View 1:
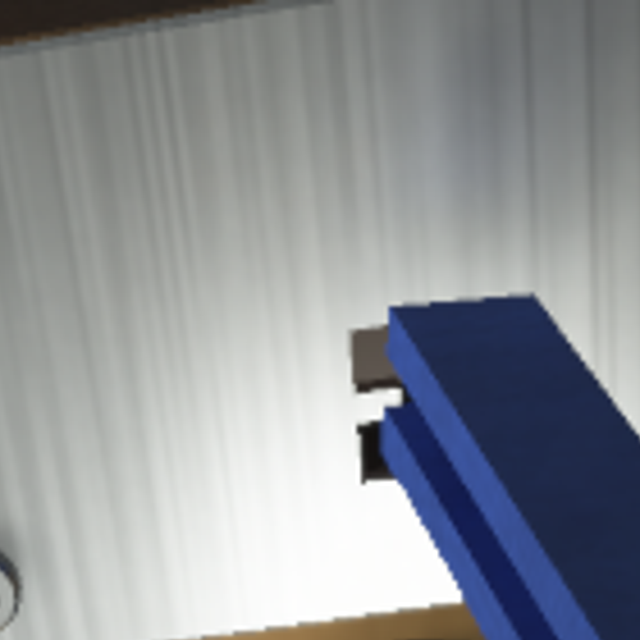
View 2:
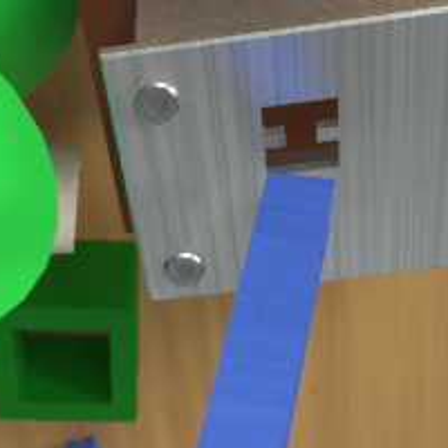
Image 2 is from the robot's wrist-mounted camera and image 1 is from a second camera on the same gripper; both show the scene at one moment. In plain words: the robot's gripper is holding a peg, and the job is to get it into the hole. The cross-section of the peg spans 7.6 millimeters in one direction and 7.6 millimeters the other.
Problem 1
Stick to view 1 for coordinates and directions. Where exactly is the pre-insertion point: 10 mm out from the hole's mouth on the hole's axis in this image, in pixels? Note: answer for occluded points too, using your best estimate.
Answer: x=448, y=474
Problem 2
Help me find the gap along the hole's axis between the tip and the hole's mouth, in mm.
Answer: 6.7
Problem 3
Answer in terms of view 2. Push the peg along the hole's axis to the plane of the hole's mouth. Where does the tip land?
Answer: x=295, y=169
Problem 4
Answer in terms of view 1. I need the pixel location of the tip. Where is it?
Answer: x=454, y=372
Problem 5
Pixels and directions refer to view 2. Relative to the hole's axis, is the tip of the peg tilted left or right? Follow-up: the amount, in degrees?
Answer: 10 degrees right
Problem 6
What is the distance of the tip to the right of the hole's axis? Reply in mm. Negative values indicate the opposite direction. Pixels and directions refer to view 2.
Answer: -1.0
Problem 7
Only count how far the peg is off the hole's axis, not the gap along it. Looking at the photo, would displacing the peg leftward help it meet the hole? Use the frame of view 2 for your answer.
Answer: No
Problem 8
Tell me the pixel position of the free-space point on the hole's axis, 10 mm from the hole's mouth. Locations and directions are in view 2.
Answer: x=306, y=191
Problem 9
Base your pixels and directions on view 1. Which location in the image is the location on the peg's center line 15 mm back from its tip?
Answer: x=539, y=504
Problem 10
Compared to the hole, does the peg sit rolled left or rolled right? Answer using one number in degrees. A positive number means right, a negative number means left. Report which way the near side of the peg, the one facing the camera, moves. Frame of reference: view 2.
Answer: 8
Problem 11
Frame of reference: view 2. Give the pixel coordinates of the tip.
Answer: x=298, y=205
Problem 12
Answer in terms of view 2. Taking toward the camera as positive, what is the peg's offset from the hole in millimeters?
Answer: -3.9 mm
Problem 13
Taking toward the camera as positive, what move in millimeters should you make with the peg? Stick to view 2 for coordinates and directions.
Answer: 3.9 mm
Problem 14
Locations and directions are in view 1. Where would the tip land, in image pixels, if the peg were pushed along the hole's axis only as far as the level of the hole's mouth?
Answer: x=444, y=323
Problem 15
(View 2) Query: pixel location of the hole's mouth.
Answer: x=301, y=137
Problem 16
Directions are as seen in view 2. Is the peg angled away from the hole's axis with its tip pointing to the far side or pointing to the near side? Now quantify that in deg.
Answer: 4 degrees to the far side
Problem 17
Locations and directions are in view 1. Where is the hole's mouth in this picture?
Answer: x=432, y=397
